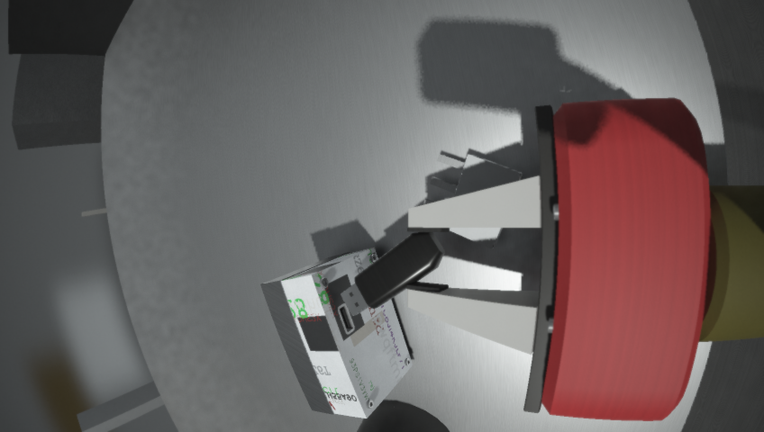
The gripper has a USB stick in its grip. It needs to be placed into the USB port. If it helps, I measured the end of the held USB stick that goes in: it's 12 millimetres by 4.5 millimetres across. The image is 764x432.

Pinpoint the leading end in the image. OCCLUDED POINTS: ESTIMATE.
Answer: (348, 304)
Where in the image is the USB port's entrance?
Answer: (346, 318)
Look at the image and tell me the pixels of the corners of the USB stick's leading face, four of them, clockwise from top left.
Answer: (339, 293), (345, 292), (357, 314), (351, 316)
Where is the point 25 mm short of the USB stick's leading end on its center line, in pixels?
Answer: (387, 277)
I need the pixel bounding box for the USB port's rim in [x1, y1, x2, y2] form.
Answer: [339, 305, 353, 332]
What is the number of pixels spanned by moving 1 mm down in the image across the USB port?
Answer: 2.1
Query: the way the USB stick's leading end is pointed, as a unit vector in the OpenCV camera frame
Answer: [-0.71, 0.59, 0.38]
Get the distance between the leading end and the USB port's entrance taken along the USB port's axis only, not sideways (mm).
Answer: 4.7
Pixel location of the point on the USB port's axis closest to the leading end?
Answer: (353, 318)
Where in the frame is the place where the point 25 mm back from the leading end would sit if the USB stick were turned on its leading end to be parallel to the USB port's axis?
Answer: (393, 298)
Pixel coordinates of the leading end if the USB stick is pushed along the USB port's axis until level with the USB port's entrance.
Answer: (341, 305)
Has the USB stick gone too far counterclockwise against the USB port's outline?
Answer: No
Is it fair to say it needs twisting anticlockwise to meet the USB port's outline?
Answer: Yes
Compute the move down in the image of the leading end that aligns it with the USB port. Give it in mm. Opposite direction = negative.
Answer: +6.8
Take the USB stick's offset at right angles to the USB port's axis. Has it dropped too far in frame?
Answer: No
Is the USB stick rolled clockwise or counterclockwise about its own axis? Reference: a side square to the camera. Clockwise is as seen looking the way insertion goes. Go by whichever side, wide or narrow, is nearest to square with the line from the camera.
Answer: Clockwise
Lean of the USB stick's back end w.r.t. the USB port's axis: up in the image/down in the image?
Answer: Up
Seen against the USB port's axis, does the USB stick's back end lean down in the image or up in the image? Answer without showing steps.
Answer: Up
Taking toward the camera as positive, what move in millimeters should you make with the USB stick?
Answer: -2.5 mm
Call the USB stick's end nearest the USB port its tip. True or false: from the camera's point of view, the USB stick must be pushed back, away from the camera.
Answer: True
